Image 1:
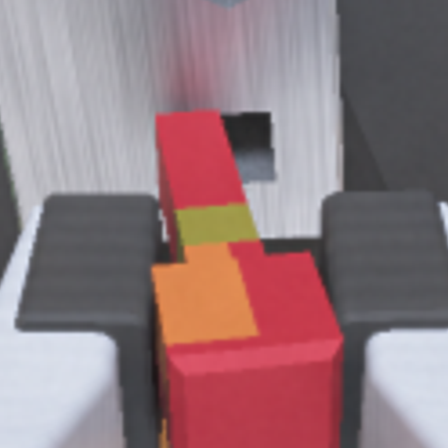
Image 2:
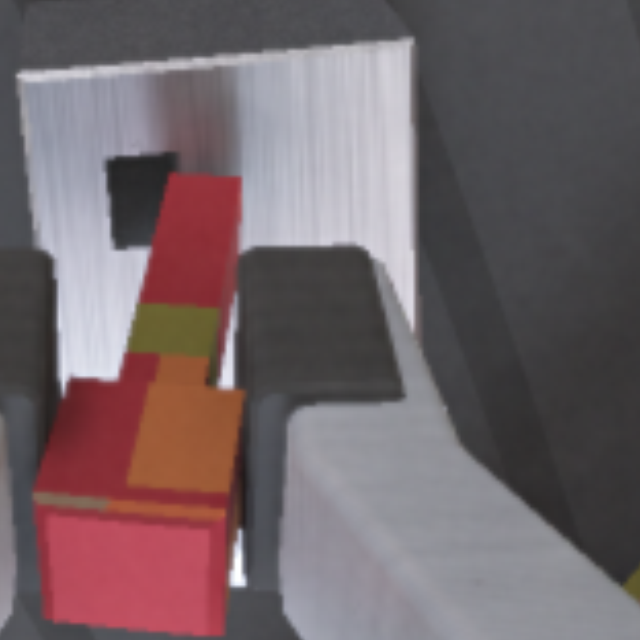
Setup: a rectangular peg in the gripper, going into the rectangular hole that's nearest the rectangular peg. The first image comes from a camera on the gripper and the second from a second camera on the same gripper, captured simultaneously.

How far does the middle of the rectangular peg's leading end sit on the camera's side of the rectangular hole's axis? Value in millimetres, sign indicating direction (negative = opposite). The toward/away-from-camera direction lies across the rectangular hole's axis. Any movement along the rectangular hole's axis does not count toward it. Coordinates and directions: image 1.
+0.4
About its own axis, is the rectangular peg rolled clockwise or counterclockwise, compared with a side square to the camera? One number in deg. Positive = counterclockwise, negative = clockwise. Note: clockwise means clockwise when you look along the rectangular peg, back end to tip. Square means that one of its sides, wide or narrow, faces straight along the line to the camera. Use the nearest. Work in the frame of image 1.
-11
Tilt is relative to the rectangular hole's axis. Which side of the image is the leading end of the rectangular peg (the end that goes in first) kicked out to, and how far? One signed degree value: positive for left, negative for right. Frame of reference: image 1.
10°
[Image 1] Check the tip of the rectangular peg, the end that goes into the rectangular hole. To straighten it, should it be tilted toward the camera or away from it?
Toward the camera
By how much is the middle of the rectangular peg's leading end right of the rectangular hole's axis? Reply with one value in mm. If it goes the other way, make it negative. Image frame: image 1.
-5.5
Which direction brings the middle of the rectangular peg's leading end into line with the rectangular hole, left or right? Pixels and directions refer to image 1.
Right
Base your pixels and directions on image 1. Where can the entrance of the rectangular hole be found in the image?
(241, 148)
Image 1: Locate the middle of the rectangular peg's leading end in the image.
(187, 149)
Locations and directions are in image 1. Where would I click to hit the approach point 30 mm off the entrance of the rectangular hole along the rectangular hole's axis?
(229, 361)
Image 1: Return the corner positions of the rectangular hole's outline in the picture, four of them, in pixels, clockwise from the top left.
(205, 114), (270, 111), (276, 182), (213, 184)
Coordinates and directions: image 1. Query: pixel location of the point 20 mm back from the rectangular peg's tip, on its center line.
(213, 250)
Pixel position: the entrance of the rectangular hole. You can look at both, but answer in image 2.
(144, 201)
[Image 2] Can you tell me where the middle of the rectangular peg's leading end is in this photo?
(206, 214)
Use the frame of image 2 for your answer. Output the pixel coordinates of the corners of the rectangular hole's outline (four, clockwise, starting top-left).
(104, 157), (177, 151), (184, 244), (112, 250)
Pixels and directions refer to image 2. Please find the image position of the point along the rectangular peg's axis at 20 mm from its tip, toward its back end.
(177, 351)
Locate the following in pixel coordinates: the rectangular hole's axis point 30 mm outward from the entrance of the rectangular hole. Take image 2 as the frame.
(161, 359)
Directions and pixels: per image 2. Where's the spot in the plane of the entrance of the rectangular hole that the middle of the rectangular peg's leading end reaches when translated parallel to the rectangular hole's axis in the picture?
(205, 208)
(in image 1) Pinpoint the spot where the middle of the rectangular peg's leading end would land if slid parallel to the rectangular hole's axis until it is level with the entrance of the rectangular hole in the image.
(188, 141)
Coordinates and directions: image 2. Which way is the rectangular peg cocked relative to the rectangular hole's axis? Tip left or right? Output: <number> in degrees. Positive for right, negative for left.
+12
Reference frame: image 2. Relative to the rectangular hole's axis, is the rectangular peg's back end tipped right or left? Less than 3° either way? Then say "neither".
Left
